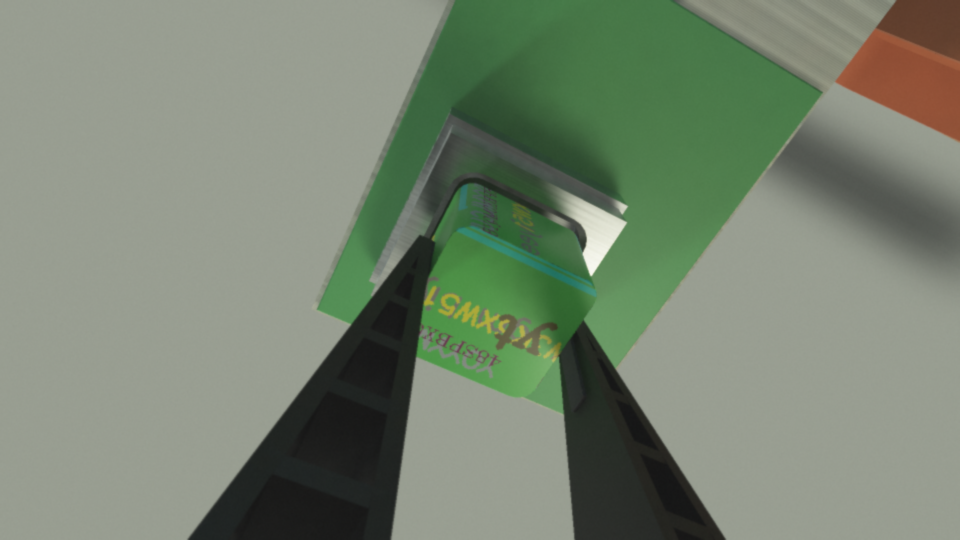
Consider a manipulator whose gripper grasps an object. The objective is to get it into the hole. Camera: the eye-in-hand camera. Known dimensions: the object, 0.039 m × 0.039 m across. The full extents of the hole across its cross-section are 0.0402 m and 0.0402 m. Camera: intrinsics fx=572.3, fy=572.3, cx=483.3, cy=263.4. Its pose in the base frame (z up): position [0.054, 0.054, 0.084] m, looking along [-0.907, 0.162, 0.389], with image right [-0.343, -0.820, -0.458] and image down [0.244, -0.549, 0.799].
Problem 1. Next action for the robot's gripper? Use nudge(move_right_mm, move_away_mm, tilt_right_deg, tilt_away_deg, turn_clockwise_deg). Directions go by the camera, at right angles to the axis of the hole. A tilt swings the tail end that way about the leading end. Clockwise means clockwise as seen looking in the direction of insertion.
nudge(0.2, -0.1, 0, 0, 0)

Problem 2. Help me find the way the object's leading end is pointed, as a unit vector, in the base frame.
[-0.93, 0.38, 0.00]

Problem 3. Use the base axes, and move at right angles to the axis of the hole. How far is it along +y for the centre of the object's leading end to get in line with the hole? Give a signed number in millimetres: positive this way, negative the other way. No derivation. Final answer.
0

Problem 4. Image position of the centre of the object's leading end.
(493,262)

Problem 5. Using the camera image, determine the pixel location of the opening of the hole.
(494,260)

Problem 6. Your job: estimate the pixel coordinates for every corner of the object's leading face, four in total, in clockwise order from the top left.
(464,176), (584,236), (519,337), (407,287)

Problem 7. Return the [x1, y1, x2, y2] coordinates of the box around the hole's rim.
[405, 172, 587, 337]

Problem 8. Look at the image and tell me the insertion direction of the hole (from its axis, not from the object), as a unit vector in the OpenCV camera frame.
[0.01, -0.43, 0.90]

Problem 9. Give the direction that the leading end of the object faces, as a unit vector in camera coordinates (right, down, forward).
[0.01, -0.43, 0.90]

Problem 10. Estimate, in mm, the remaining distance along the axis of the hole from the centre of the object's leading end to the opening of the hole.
1 mm

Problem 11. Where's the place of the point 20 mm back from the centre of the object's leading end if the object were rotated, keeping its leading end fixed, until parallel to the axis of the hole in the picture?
(494,295)

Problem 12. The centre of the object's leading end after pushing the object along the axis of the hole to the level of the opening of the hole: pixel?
(493,260)
